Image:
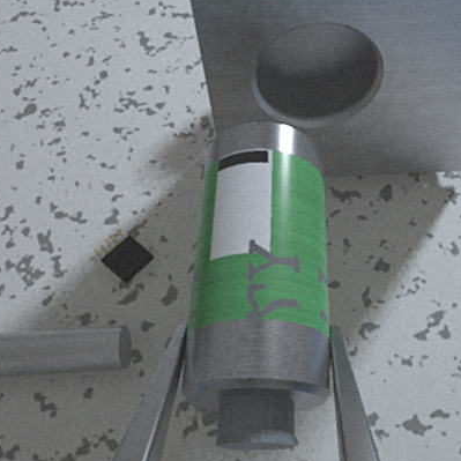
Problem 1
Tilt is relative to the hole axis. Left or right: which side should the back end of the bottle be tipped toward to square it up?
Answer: Right
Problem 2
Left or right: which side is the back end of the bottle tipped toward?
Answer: Left
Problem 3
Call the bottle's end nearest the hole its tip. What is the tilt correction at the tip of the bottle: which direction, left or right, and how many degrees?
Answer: Left, 3°
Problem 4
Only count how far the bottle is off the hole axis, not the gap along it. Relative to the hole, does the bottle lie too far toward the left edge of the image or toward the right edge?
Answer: It lies too far toward the left edge.
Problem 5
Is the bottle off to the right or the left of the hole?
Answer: It's off to the left.
